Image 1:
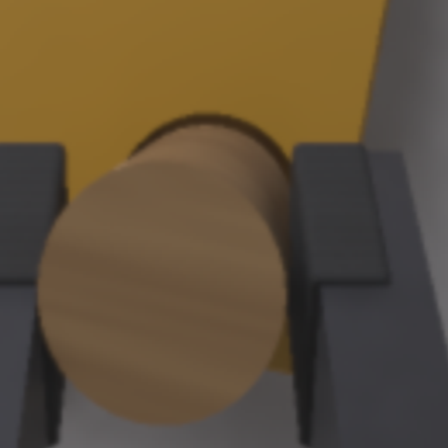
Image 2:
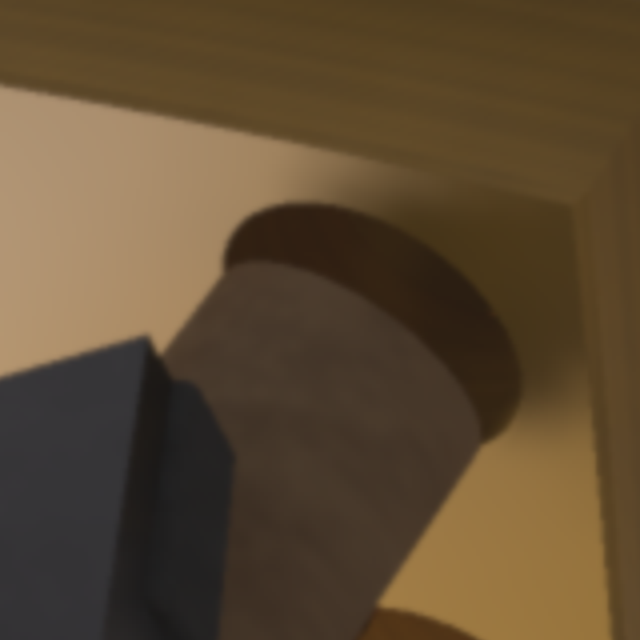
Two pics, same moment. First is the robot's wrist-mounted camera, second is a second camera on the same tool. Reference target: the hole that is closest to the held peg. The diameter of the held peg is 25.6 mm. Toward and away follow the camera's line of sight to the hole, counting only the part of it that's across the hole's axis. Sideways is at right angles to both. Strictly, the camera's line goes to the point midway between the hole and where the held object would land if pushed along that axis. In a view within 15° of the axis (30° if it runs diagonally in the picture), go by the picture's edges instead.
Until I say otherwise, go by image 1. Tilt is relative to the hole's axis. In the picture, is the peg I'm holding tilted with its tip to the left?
No
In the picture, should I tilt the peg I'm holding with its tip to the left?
Yes
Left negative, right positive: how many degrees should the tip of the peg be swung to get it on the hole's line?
-6°
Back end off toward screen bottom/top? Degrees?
Toward screen top, 7°
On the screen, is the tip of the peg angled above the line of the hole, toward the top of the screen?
No
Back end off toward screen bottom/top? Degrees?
Toward screen top, 7°
